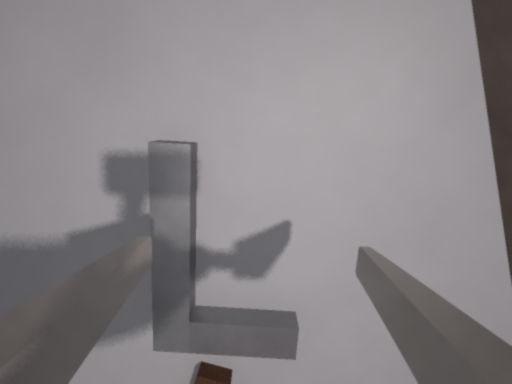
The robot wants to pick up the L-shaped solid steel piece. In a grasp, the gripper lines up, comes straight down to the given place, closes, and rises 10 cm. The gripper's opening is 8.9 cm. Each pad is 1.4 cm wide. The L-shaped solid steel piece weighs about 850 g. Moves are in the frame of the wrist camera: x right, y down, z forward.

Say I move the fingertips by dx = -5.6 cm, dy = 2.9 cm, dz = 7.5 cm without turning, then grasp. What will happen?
It's held firmly, and lifts cleanly.

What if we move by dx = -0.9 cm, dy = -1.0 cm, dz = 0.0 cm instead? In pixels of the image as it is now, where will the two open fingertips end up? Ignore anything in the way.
(130, 225) and (335, 235)

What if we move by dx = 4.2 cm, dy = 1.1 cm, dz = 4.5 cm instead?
(249, 253) and (401, 261)

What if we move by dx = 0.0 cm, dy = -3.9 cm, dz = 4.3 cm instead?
(178, 168) and (331, 175)
